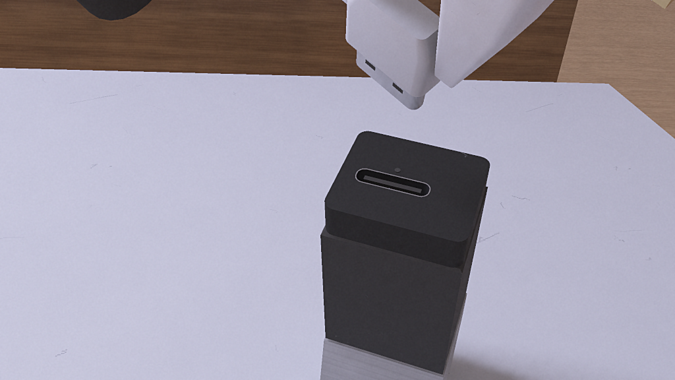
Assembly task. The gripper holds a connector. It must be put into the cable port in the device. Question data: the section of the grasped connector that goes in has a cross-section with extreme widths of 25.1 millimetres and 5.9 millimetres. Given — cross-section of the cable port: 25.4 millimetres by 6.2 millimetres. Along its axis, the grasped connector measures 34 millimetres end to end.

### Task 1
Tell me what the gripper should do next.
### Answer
Tilt the connector's back end 3° left and 18° away from the camera, pivoting on its leading end. Turn it 26° counterclockwise, as seen from its back end. Move the connector 2.8 mm right and 2.8 mm towards the camera. Then slide it straight in.
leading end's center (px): (389, 81)
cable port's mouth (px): (392, 182)
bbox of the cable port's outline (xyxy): [356, 169, 429, 196]
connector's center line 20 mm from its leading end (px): (395, 39)
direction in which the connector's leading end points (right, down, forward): [-0.02, 0.43, 0.90]
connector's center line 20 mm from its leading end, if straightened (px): (392, 23)
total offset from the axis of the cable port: 4.0 mm
